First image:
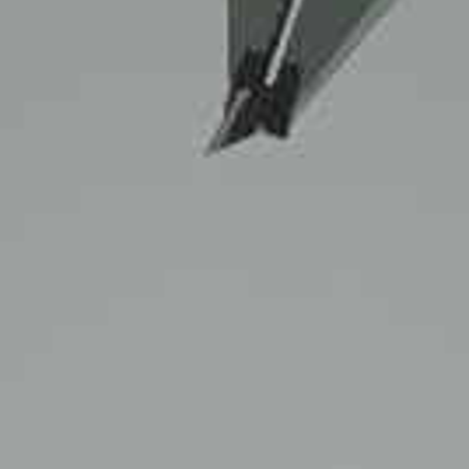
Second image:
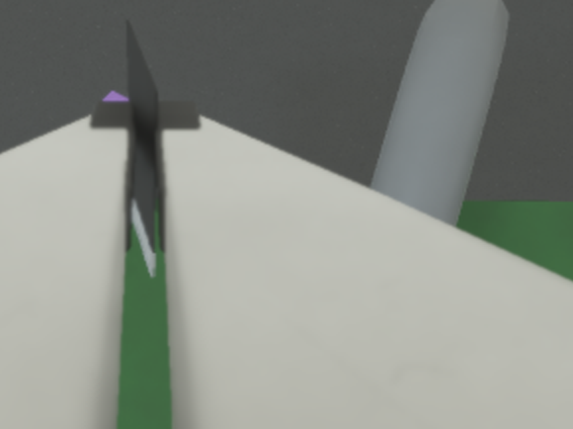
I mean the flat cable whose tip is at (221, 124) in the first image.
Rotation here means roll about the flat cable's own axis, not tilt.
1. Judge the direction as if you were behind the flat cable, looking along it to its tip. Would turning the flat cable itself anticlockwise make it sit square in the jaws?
No
